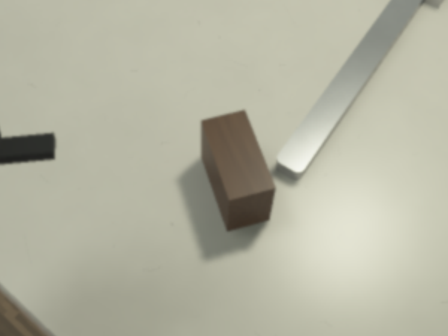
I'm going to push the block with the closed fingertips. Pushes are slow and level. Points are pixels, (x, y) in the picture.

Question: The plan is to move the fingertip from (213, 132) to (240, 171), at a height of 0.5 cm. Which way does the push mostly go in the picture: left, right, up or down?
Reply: down

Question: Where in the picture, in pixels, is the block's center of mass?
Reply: (235, 171)

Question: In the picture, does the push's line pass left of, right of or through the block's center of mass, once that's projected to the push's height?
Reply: Right of it

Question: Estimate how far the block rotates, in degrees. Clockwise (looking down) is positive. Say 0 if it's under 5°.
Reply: 14
